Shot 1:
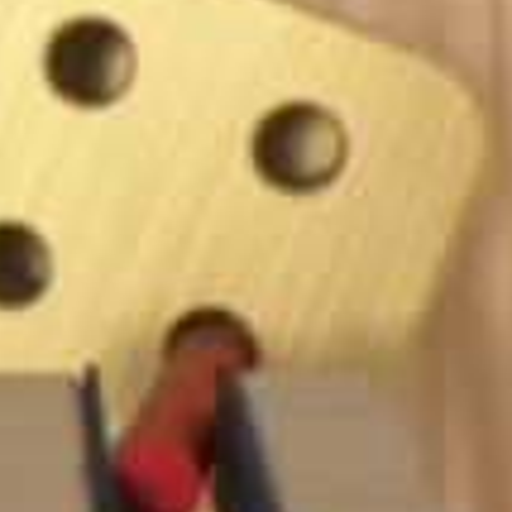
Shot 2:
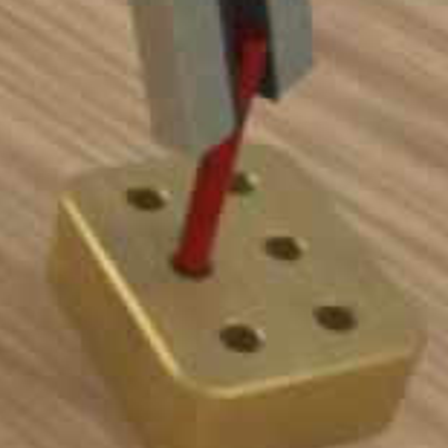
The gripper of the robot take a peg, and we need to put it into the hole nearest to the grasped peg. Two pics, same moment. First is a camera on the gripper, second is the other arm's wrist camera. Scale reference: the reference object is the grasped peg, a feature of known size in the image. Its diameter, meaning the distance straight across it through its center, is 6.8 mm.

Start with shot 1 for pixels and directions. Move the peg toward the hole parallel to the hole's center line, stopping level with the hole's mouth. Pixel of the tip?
(210, 358)
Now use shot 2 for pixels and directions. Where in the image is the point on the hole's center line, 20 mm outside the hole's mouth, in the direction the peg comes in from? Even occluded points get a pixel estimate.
(213, 182)
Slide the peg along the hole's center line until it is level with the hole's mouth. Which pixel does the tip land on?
(190, 262)
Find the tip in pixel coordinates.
(190, 262)
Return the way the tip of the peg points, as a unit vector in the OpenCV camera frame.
[-0.13, 0.66, 0.74]
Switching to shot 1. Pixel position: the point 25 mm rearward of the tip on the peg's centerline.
(186, 409)
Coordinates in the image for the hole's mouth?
(210, 355)
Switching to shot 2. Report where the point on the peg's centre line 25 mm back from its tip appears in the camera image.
(217, 159)
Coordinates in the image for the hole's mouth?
(191, 263)
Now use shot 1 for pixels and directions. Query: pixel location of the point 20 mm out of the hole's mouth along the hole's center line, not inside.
(192, 393)
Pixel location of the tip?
(210, 358)
